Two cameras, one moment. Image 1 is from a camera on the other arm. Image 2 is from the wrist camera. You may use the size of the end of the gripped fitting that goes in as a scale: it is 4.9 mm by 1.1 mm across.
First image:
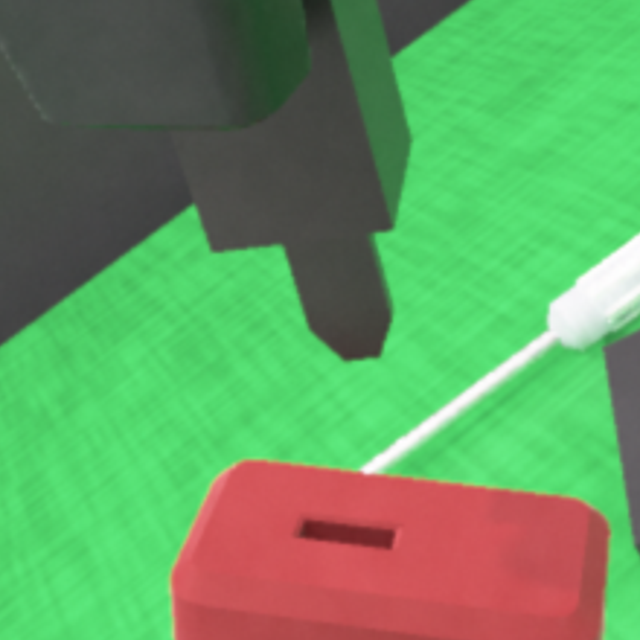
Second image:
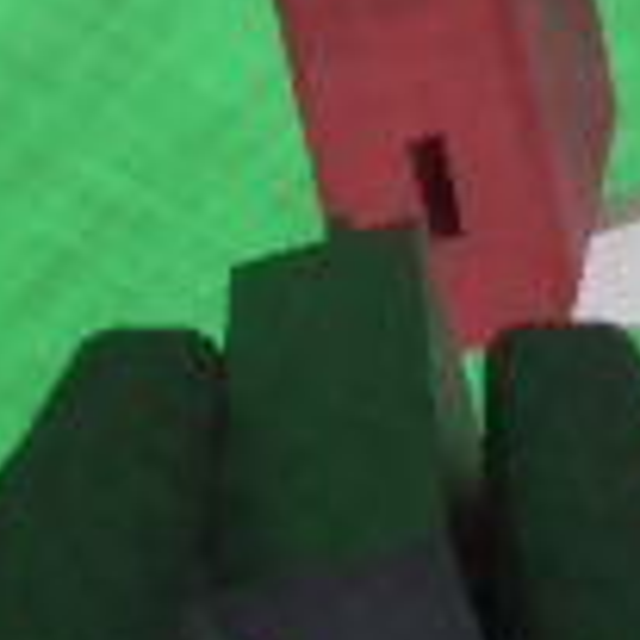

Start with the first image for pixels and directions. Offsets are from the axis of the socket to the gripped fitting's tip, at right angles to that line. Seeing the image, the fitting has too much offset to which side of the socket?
The right
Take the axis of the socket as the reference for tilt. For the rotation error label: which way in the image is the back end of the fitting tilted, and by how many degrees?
Left, 13°
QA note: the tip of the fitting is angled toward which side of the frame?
Right
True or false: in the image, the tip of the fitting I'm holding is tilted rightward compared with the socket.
True
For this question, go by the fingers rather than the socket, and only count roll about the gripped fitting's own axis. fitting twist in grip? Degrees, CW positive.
-16°
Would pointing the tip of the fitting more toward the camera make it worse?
No
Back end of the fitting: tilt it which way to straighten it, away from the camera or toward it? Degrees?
Away from the camera, 4°
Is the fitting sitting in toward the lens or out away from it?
out
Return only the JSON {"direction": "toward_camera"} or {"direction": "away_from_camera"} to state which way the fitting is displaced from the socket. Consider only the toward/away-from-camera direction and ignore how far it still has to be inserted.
{"direction": "away_from_camera"}
